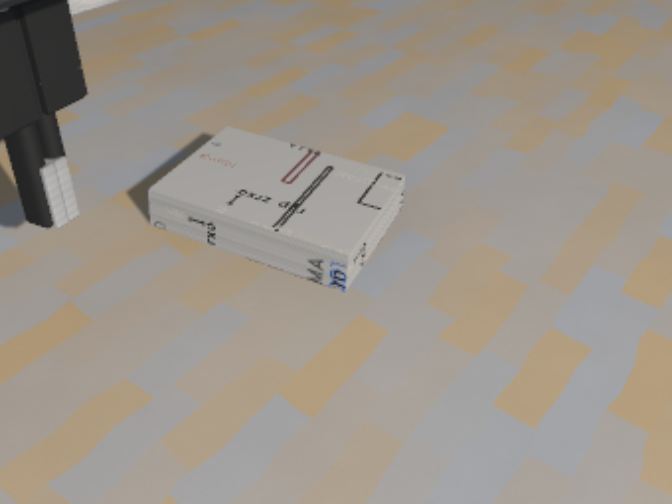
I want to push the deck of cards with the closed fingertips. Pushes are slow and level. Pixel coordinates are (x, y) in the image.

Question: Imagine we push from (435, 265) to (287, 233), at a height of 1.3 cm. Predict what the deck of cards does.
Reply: It slides, and turns clockwise by about 20° (seen from above).
